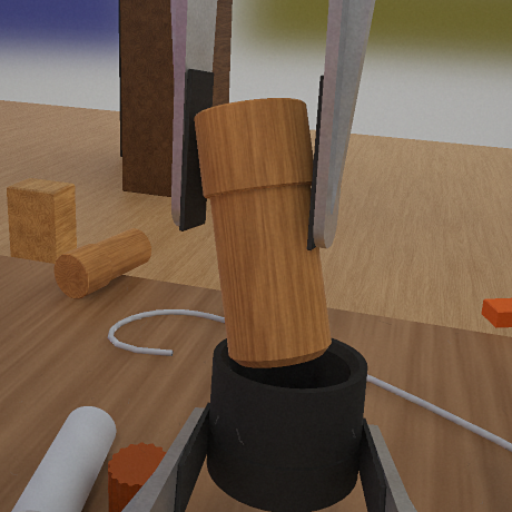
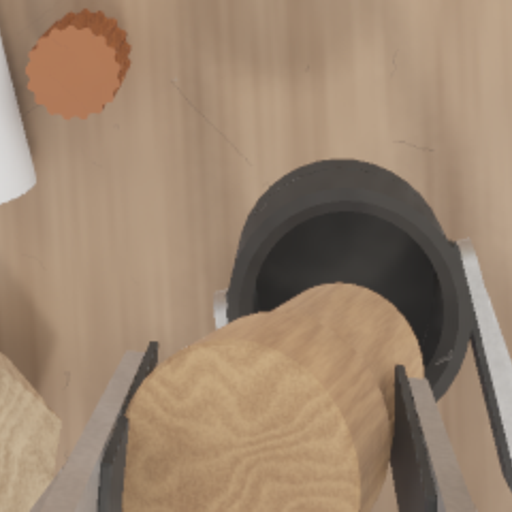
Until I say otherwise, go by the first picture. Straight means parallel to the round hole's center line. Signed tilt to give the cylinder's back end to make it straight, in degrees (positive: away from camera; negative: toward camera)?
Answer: -9.8°

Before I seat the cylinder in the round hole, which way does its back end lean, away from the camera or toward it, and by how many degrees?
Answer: Away from the camera, by 9.8 degrees.

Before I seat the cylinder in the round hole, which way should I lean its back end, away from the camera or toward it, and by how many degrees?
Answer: Toward the camera, by 9.8 degrees.

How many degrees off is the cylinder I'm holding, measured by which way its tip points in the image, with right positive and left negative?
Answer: 11.7°

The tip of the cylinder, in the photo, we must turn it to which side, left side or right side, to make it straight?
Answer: left

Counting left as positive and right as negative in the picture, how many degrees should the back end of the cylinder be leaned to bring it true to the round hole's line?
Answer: -11.7°

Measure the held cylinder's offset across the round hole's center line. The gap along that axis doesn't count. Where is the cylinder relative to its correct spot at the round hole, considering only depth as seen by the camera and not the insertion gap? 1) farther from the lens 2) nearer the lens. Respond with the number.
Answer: 2

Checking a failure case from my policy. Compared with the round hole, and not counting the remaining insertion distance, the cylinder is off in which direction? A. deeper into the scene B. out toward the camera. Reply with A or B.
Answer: B

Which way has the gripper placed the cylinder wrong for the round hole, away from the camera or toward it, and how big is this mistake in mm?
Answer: Toward the camera, 7 mm.

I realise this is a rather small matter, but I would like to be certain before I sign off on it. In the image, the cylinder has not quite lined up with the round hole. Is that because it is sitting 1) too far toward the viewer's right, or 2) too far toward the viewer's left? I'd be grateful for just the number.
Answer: 2

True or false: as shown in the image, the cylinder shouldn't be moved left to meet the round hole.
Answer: True

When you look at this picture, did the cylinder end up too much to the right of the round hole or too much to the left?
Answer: left
